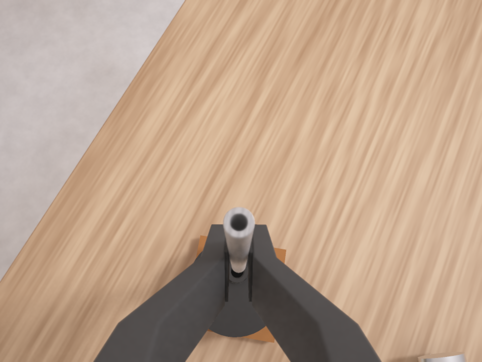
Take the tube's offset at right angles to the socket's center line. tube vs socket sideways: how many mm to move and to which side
1 mm, left
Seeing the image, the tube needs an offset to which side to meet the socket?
The left
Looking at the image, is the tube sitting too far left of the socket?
No
